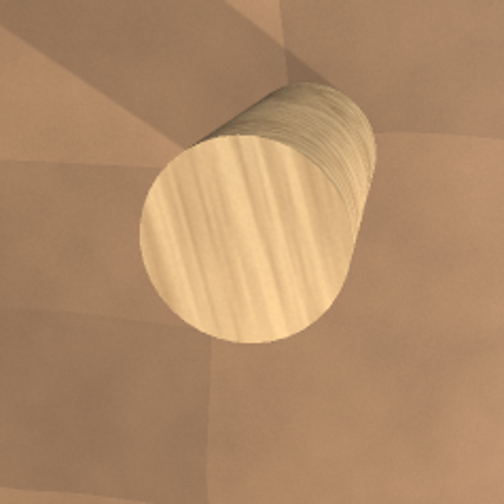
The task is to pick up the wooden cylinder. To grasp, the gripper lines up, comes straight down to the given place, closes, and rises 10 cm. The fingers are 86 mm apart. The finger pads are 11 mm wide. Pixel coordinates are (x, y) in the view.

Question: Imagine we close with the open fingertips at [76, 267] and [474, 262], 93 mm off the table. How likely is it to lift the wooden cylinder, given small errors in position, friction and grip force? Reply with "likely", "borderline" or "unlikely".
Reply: borderline
